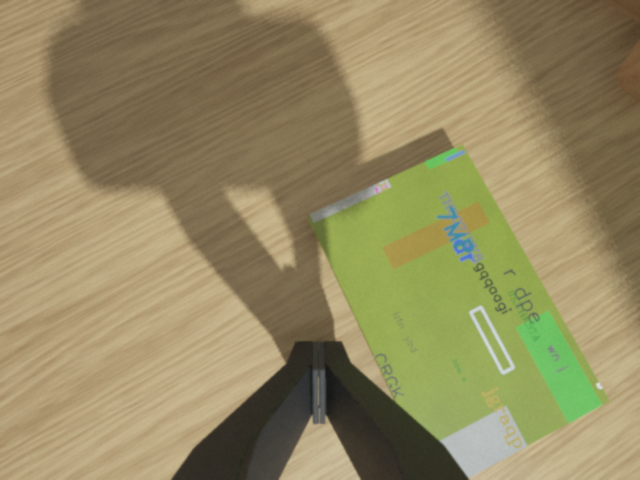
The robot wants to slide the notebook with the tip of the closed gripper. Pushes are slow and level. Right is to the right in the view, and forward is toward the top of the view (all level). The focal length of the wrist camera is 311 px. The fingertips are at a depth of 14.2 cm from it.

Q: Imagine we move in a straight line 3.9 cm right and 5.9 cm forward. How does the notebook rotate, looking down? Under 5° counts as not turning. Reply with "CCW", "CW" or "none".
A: CW
